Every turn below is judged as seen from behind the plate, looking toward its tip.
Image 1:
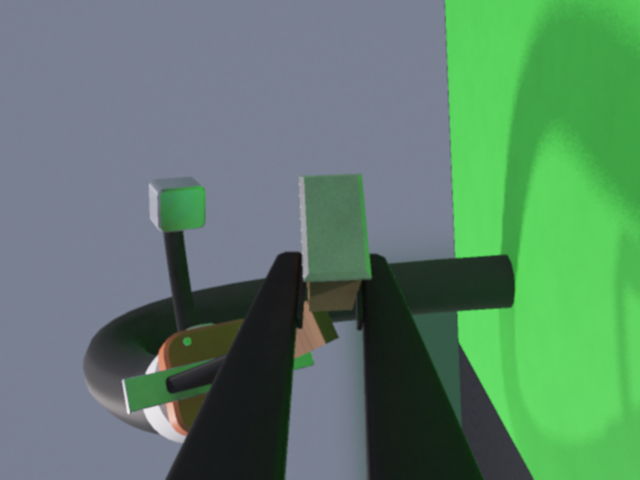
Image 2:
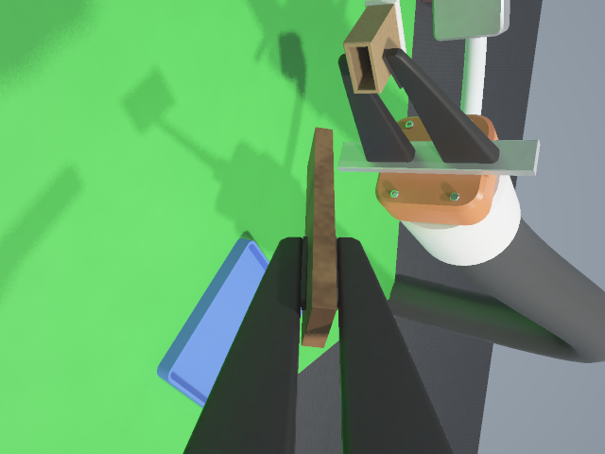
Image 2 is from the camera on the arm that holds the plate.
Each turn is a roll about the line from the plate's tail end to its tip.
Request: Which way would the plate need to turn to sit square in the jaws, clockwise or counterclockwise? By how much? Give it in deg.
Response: 9.9° counterclockwise
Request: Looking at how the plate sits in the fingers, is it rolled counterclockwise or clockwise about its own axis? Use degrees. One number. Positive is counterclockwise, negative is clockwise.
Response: -9.9
